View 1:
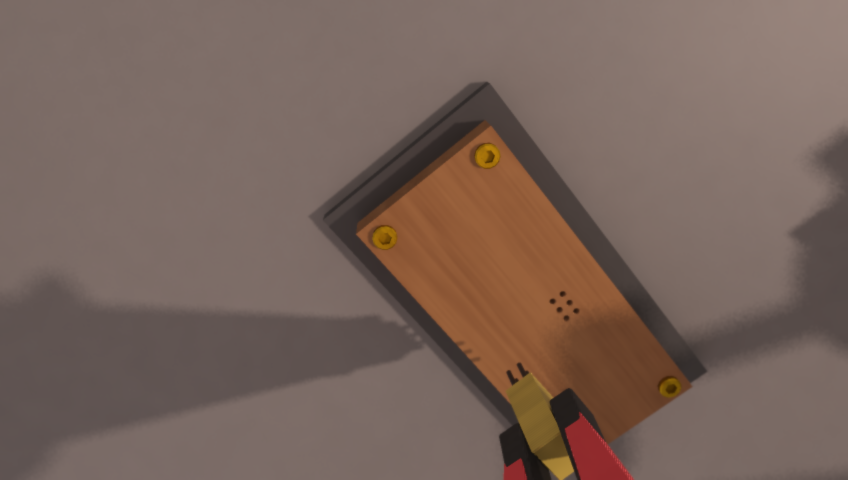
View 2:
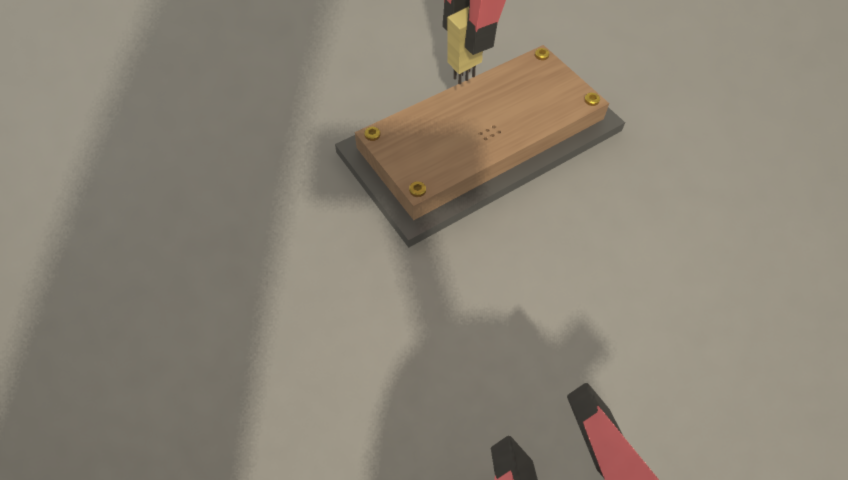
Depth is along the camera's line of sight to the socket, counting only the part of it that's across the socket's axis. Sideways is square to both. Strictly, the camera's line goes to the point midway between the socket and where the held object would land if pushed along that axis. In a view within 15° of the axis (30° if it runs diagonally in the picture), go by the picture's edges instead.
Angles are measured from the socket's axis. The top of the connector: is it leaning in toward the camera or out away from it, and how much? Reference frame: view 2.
In toward the camera, 4 degrees

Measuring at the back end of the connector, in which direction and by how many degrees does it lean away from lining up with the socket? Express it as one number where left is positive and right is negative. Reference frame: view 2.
+2°

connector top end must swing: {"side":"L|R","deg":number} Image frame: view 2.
{"side":"R","deg":2}

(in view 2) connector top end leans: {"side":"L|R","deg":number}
{"side":"L","deg":2}

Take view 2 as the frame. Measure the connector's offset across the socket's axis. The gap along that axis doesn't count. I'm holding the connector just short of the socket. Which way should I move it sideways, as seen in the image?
Right.

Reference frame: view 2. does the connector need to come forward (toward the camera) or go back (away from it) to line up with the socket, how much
forward, 14.7 mm

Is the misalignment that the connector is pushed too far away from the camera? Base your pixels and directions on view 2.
Yes
